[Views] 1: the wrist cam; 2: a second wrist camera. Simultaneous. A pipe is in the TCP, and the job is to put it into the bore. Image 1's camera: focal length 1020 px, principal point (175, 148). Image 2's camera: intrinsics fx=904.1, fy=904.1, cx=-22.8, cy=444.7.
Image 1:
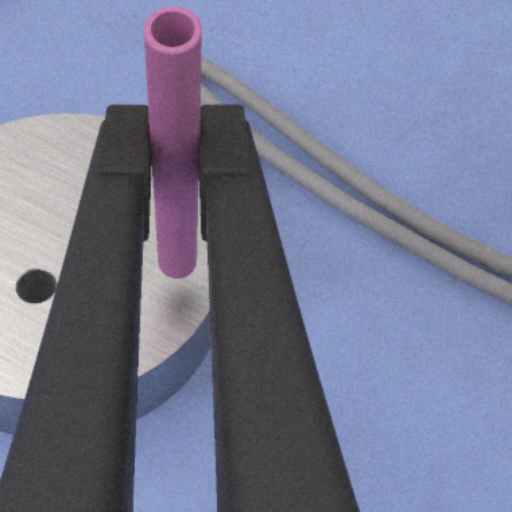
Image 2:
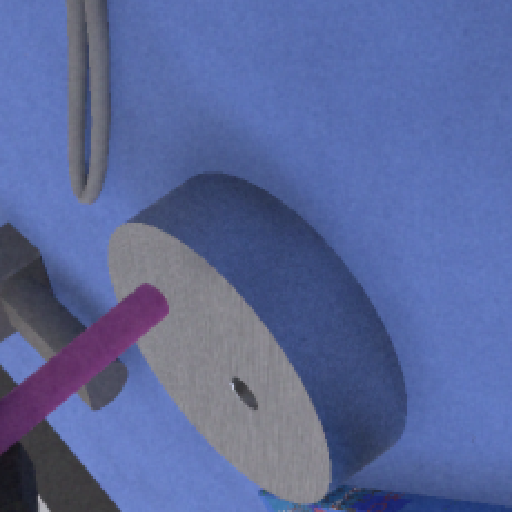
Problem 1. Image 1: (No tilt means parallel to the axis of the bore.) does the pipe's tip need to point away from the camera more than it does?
no
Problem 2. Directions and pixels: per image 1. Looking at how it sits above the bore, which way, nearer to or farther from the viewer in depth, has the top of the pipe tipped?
Toward the viewer
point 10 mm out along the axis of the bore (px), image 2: (200, 424)
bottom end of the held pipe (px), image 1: (177, 260)
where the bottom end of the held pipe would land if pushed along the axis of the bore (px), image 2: (189, 275)
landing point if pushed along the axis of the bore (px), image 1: (177, 282)
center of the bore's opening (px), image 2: (243, 394)
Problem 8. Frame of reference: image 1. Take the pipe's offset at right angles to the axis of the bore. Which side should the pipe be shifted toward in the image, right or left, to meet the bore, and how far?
Left, 25 mm
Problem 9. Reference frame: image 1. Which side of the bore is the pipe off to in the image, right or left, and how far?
Right, 25 mm
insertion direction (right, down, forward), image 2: [0.82, -0.57, 0.09]
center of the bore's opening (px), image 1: (36, 285)
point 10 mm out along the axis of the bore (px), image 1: (30, 255)
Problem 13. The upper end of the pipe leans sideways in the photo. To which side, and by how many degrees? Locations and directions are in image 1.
Left, 2°
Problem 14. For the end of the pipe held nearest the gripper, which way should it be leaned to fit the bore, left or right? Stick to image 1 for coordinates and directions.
right
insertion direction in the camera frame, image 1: [0.00, 0.63, 0.78]
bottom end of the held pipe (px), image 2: (154, 299)
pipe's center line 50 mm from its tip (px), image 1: (174, 113)
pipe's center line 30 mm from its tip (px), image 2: (24, 407)
